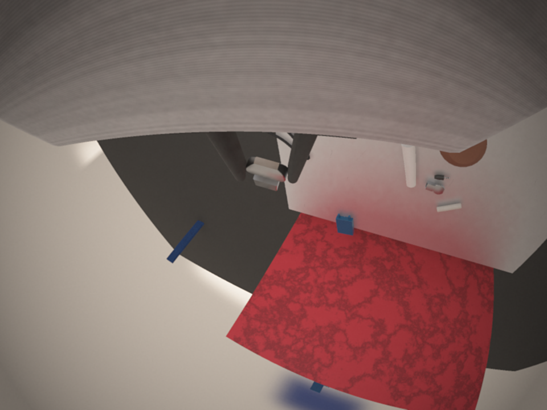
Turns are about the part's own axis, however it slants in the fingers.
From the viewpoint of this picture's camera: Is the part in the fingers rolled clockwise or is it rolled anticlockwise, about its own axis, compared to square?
clockwise
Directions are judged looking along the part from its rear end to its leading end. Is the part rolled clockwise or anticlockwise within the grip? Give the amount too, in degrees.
clockwise, 14°
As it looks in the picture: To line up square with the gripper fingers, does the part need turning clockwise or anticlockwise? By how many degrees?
anticlockwise, 14°
